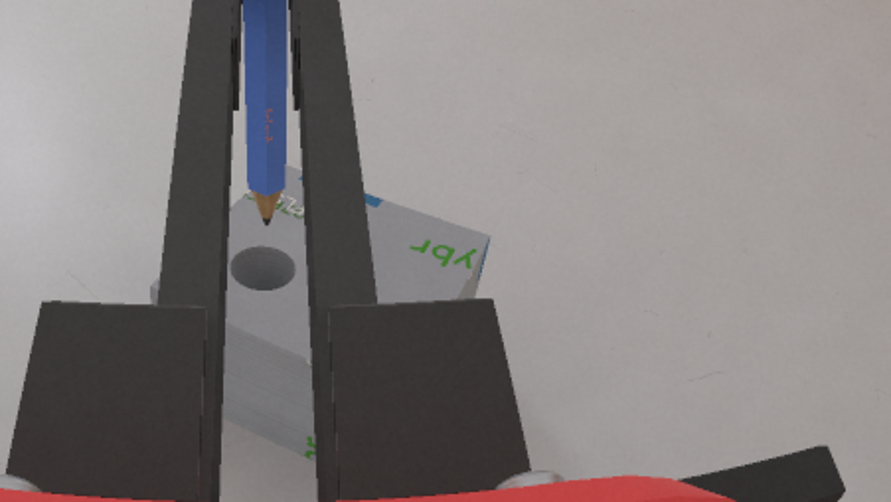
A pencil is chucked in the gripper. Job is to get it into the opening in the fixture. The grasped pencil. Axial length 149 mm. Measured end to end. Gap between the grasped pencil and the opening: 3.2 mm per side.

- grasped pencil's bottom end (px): (266, 224)
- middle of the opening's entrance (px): (262, 268)
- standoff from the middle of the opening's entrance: 18.2 mm
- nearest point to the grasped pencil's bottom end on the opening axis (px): (266, 209)
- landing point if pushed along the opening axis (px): (263, 283)
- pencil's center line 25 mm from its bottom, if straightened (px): (272, 130)

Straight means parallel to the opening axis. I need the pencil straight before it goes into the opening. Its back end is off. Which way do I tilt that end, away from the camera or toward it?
Away from the camera.

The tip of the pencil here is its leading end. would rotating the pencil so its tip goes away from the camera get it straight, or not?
no

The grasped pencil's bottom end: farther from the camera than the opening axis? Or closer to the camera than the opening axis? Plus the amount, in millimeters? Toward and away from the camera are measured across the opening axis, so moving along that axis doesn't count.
5.3 mm closer

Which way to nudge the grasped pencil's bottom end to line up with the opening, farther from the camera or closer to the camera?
farther

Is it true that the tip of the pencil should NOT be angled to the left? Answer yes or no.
no

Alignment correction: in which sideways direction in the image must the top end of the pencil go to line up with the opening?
Right
